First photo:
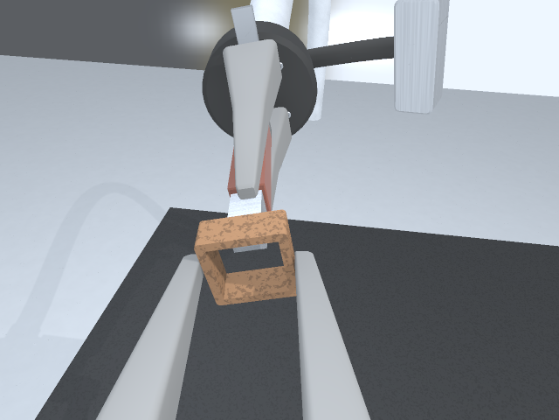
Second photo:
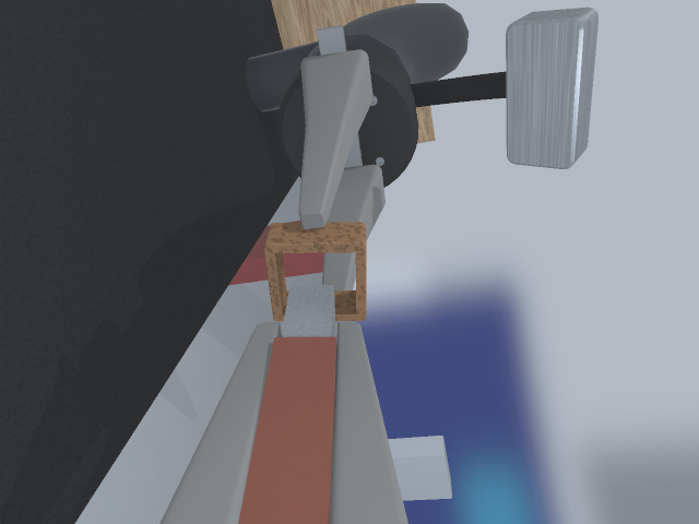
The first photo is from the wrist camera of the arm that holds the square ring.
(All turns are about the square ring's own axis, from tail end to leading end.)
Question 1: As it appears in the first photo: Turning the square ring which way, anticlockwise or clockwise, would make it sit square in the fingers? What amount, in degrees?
Clockwise, 8°
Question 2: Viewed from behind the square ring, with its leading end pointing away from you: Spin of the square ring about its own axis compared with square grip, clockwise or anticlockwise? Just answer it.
Anticlockwise
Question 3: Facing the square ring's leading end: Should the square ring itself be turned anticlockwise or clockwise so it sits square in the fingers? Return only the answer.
Anticlockwise
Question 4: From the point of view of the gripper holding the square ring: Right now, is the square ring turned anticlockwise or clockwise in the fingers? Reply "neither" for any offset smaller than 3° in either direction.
Anticlockwise
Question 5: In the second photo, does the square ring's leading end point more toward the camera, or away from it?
Toward
